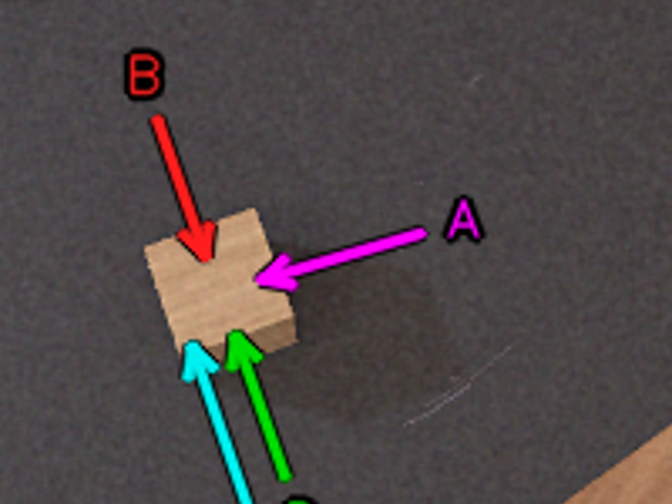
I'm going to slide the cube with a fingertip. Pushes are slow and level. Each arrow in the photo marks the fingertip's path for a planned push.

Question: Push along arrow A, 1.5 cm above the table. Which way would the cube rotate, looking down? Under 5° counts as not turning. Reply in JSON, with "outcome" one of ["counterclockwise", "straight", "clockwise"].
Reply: {"outcome": "straight"}
